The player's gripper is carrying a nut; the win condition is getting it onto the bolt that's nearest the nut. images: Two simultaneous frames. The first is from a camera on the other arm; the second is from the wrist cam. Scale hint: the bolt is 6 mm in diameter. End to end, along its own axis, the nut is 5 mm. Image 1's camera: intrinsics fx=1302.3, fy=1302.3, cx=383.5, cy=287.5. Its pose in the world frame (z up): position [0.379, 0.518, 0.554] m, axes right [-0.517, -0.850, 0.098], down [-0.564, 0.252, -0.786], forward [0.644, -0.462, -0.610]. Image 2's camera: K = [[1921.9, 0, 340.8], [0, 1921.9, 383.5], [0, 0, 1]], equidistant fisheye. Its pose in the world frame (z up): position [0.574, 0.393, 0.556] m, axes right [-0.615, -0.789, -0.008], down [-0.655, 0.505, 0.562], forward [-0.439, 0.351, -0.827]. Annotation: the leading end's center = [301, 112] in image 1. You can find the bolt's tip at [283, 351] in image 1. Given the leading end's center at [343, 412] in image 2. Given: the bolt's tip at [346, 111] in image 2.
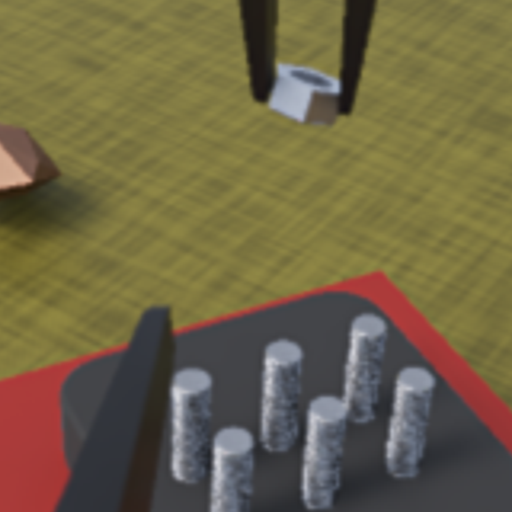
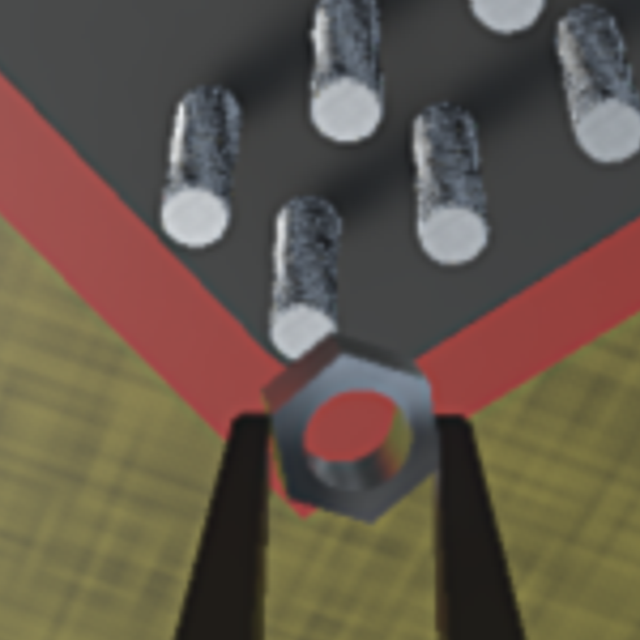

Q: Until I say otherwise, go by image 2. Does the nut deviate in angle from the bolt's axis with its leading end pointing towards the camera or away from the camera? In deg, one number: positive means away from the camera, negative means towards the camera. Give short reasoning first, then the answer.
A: Leading end at [343, 412]
10 mm back along its center line: [373, 470]
If it were straight, that would be at [341, 511]
The difference has a component of 36.6 px towards the camera
At about 13.75 px/mm, that's 36.6 / 13.75 = 2.7 mm
Its back end leans asin(2.7 / 10) = 16° that way, so its leading end points away from the camera
Answer: 16
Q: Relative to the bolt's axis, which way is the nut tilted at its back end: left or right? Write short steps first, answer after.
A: Leading end at [343, 412]
10 mm back along its center line: [373, 470]
If it were straight, that would be at [341, 511]
The difference has a component of 31.1 px right
At about 17.31 px/mm, that's 31.1 / 17.31 = 1.8 mm
Its back end leans asin(1.8 / 10) = 10° that way, so its leading end points left
Answer: right
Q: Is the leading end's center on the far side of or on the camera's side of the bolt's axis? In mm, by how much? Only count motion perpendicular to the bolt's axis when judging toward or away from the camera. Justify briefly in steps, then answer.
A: Image 2: leading end at [343, 412], bolt at [346, 111]
Image 1: leading end at [301, 112], bolt at [283, 351]
Let g be the gap along the axis, d the offset away from image 2's camera, and s the offset to the right in image 2
s ≈ 0.1 mm
In image 2 it looks 18.7 mm out along the axis: 0.44 g + 0.9 d = 18.7
In image 1 it looks 34.6 mm out along the axis: 0.76 g - 0.65 d - 0.09 s = 34.6
Solving: g = 44.6 mm, d = -1.0 mm
Answer: camera's side, 1.0 mm
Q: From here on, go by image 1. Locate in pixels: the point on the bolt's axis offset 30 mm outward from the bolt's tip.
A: [294, 200]
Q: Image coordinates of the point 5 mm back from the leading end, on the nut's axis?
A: [311, 79]
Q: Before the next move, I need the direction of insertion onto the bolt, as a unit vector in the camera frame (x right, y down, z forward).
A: [-0.10, 0.79, 0.61]
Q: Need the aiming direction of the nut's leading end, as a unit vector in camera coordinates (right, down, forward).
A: [-0.30, 0.88, 0.37]
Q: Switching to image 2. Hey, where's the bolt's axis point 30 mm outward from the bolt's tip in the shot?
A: [343, 302]
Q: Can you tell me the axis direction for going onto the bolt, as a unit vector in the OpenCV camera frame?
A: [0.01, -0.56, 0.83]
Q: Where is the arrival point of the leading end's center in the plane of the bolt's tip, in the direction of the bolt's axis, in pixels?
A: [347, 99]
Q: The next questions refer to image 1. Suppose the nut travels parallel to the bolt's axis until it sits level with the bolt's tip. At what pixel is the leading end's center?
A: [285, 347]
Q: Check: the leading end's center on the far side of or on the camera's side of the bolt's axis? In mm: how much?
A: far side, 1.1 mm
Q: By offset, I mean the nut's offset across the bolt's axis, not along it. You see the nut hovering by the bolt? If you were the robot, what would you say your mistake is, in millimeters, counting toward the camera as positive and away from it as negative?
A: -1.1 mm
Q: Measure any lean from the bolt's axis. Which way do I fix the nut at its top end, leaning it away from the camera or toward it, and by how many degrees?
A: Toward the camera, 14°
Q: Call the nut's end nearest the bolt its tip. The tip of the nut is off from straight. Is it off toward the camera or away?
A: toward
